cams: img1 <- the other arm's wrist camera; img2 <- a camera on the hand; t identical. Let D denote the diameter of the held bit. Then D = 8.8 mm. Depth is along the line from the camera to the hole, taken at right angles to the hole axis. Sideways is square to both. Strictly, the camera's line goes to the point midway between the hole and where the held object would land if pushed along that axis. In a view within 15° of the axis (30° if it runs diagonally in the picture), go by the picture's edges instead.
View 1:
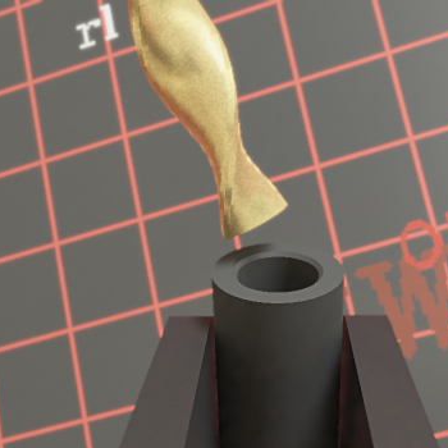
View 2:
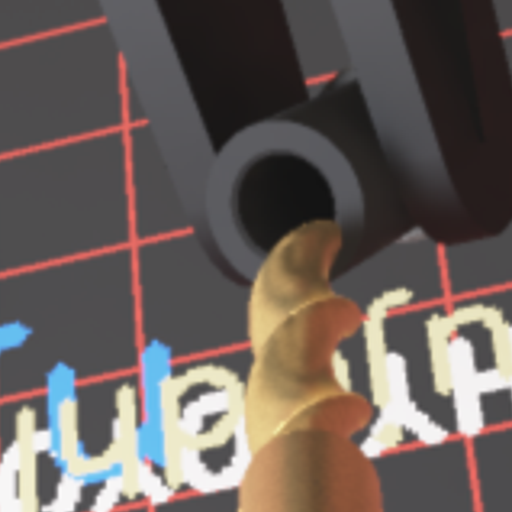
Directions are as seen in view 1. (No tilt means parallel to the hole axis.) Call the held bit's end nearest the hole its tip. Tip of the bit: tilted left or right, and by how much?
Right by 22°
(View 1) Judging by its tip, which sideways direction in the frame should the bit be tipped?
Left
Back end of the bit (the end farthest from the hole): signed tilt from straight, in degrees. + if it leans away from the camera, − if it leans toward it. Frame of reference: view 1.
8°
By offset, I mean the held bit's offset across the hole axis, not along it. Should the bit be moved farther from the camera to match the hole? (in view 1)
No
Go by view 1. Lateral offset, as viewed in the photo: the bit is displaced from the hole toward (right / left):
Left
